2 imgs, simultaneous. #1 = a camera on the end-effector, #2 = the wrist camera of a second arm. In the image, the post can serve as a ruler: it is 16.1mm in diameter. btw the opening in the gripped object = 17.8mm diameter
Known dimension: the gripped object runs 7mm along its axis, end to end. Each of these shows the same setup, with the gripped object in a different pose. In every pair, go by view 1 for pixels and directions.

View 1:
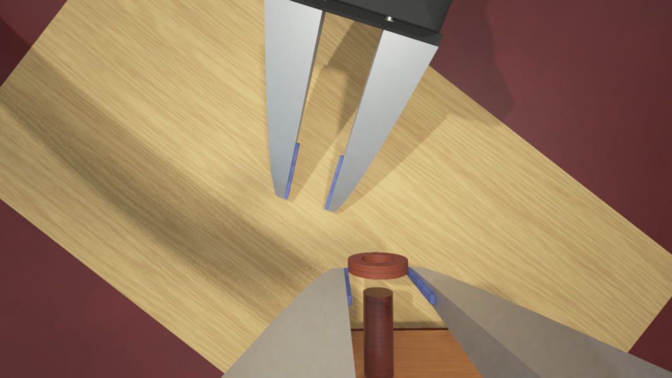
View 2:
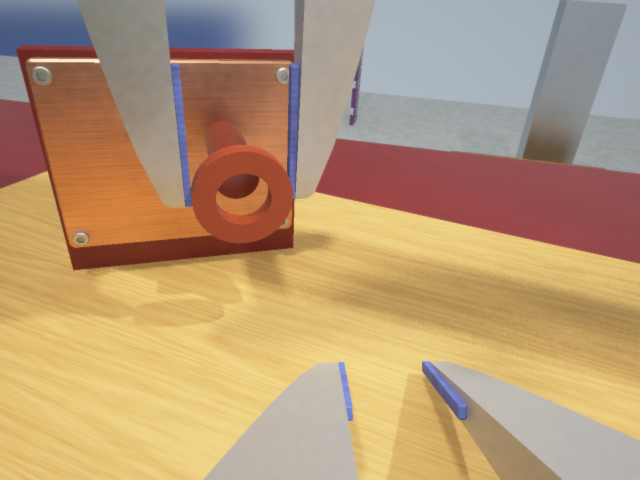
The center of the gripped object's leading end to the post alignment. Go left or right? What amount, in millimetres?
0.0 mm
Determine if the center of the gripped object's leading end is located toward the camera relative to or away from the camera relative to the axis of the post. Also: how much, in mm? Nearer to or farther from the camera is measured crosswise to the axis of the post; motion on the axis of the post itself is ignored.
0.0 mm
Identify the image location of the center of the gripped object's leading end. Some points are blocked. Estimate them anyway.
(377, 270)

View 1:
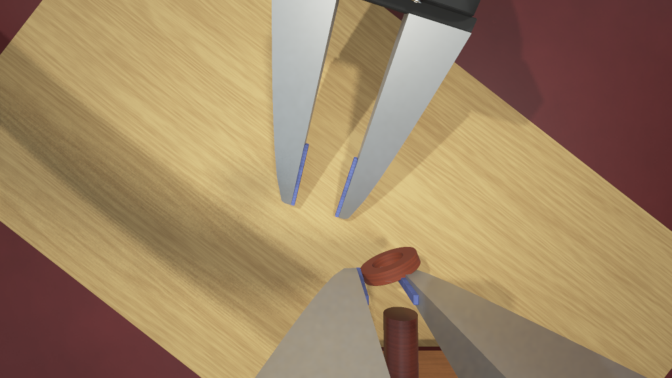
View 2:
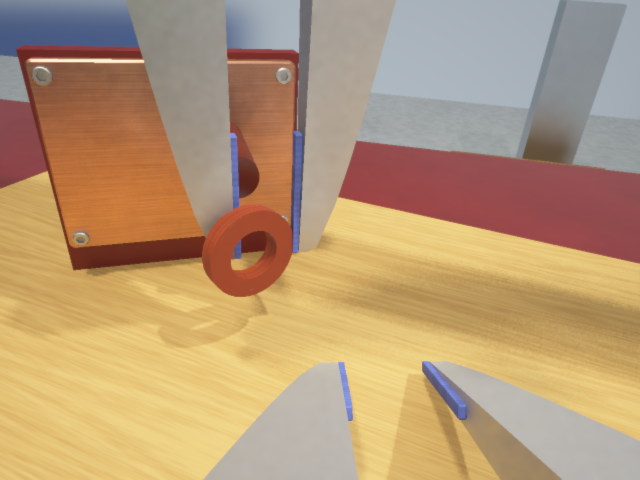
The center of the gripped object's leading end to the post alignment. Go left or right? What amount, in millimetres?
3.9 mm right
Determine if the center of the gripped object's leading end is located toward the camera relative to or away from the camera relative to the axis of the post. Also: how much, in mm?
19.3 mm away
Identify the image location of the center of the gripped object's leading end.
(391, 270)
